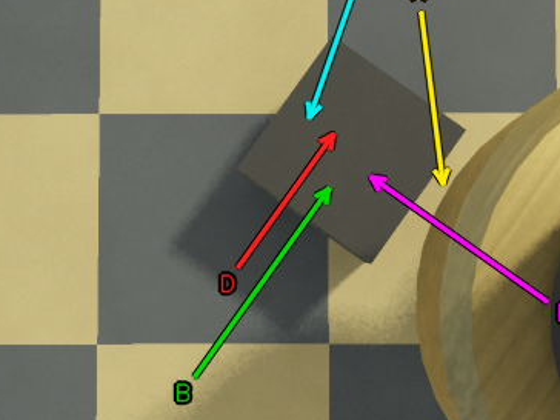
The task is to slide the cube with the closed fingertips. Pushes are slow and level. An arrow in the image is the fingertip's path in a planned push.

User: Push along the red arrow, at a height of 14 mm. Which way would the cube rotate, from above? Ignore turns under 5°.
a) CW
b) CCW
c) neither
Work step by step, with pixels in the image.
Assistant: The push goes from (238, 266) to (333, 134).
In the image, it goes mostly up.
The center of mass is at (349, 157).
The push's line passes left of the center of mass.
Pushing up, left of the center of mass, turns it clockwise.
Answer: a
